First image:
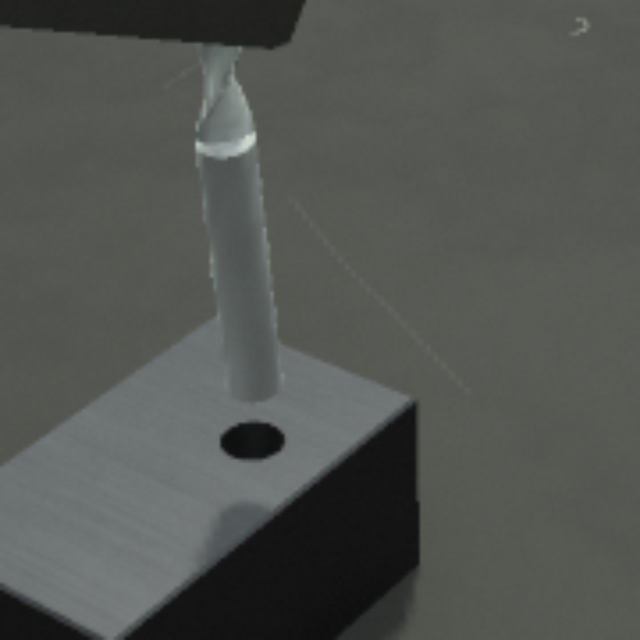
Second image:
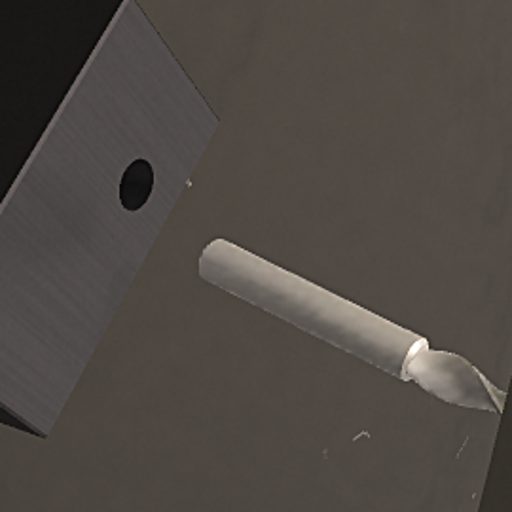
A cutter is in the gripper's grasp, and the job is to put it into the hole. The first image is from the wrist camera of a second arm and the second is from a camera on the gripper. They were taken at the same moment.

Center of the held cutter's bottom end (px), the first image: x=255, y=387
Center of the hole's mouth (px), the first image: x=252, y=441
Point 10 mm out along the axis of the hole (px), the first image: x=247, y=347
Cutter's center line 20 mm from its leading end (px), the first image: x=233, y=205
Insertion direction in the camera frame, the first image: [0.04, 0.89, 0.46]
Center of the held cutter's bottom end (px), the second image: x=209, y=257
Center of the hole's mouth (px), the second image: x=136, y=185
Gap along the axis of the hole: 9.9 mm
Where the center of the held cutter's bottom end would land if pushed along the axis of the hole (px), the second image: x=135, y=235
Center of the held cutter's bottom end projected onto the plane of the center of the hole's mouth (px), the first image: x=259, y=480
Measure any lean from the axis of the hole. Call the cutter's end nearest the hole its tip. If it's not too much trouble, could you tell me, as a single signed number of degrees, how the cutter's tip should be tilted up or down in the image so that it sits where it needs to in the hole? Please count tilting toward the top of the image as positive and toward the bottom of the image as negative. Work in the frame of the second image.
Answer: -9°
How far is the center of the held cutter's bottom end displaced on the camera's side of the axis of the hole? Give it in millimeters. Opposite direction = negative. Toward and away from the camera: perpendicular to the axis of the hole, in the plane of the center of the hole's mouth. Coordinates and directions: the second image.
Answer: -2.4
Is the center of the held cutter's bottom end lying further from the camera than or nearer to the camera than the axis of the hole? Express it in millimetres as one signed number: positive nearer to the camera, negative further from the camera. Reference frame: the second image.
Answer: -2.4
